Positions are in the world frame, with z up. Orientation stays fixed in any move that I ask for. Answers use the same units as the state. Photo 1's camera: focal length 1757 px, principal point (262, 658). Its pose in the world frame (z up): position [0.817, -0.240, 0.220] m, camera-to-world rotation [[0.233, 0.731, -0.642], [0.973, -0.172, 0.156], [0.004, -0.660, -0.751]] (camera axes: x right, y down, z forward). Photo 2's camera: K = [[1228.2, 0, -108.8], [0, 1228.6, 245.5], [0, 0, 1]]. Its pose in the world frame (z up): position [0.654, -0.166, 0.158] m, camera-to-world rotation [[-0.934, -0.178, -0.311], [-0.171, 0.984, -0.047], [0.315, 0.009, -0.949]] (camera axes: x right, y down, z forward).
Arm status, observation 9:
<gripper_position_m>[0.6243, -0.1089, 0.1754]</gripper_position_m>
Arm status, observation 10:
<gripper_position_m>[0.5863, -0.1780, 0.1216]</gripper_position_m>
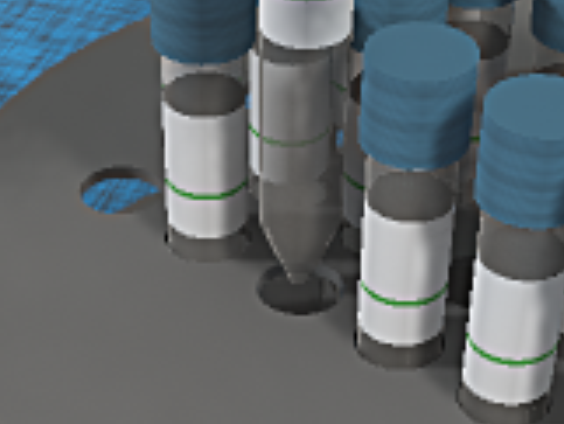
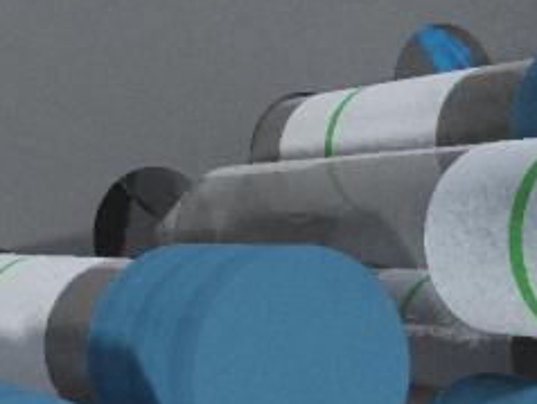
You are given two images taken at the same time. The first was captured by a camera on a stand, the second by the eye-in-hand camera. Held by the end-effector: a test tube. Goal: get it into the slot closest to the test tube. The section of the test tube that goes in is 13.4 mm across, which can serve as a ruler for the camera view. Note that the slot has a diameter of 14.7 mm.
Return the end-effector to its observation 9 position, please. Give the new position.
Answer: [0.6243, -0.1089, 0.1754]
